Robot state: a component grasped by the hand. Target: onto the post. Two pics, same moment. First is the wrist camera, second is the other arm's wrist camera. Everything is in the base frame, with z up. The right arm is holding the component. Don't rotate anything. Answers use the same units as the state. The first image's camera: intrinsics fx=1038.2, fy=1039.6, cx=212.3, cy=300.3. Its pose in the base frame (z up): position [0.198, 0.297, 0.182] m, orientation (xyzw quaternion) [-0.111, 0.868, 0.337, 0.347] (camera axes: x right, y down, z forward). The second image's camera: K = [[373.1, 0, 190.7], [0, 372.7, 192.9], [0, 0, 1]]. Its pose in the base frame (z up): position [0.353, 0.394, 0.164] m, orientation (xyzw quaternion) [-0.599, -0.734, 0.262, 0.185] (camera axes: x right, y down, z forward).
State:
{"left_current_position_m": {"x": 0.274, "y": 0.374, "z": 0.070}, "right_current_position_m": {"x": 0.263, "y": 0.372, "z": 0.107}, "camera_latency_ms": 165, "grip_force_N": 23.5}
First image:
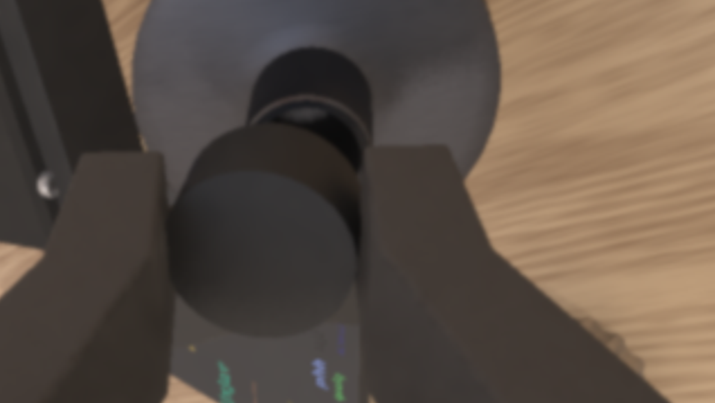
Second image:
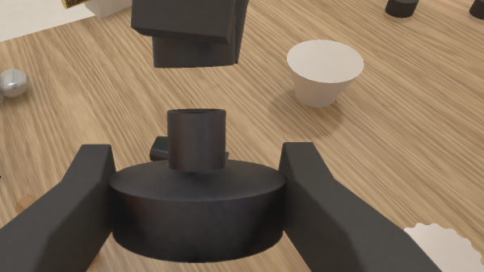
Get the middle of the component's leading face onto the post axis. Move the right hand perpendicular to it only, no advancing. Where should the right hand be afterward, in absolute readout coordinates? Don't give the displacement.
{"x": 0.260, "y": 0.372, "z": 0.105}
